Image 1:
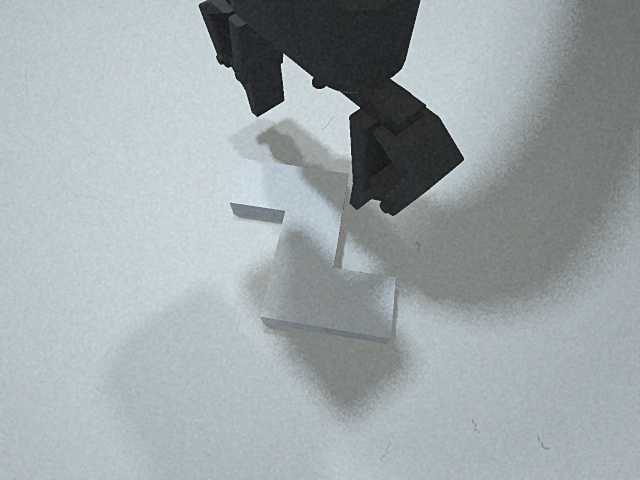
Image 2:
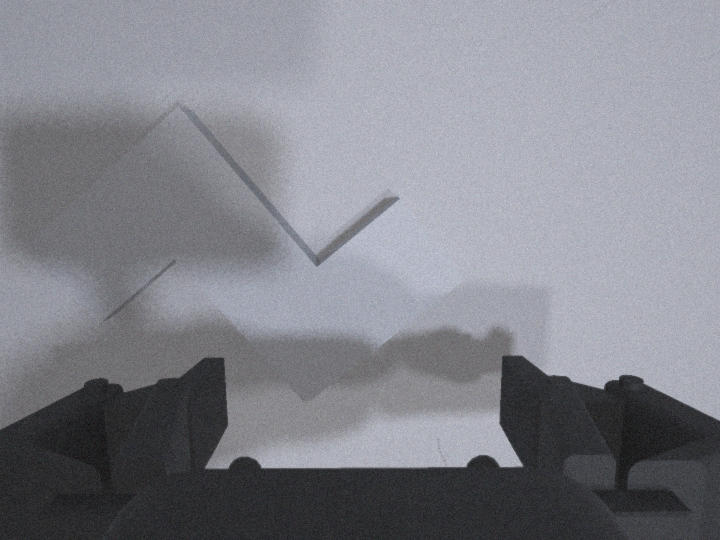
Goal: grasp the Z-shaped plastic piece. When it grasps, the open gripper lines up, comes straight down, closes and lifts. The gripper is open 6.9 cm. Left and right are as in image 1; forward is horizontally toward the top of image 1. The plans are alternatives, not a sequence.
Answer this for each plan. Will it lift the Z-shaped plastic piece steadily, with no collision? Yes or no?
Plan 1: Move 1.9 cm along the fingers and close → No
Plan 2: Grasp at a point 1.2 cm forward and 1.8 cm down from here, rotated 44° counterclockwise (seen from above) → No
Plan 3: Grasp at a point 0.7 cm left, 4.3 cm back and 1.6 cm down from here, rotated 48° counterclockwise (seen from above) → Yes
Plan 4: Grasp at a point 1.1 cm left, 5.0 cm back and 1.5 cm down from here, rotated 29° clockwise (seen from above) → No
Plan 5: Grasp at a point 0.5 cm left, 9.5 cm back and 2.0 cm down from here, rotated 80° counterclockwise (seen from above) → No
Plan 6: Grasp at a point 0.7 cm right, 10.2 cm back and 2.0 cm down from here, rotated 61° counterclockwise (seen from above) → No
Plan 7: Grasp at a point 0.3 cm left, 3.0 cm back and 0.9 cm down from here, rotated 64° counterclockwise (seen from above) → No
